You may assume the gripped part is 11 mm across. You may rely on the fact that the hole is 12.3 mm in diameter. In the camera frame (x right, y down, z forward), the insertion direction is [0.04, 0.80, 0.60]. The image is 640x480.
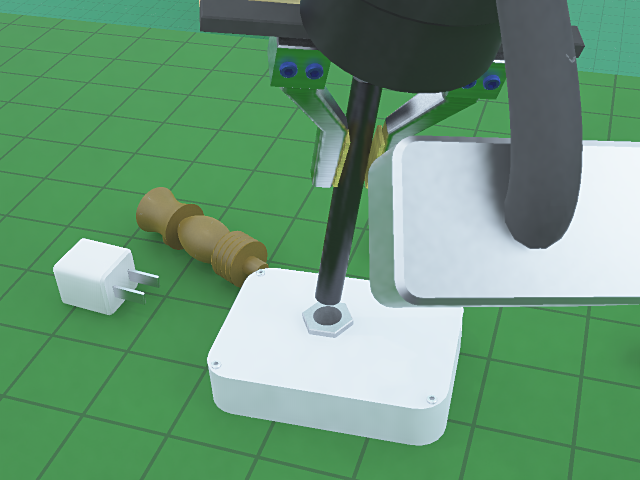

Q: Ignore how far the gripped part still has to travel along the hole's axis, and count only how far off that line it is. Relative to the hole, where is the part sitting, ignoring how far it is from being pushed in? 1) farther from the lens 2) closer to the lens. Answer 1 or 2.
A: 2
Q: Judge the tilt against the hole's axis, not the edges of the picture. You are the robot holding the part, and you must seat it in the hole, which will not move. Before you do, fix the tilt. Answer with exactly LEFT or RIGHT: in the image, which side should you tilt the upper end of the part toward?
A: LEFT
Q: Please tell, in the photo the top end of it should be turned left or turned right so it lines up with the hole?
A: left
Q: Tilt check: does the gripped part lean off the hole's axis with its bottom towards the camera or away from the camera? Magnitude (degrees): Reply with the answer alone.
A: towards, 1°
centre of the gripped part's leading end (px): (327, 296)
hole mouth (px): (327, 315)
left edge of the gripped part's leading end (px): (314, 295)
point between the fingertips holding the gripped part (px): (349, 178)
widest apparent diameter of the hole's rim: 29 px
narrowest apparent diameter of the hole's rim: 19 px
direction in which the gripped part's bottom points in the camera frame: [-0.14, 0.80, 0.58]
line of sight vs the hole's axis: 48°
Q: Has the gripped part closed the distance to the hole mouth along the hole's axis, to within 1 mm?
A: no
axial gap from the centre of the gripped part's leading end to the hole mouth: 12.9 mm
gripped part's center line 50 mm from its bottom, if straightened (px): (323, 196)
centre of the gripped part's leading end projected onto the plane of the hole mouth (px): (328, 320)
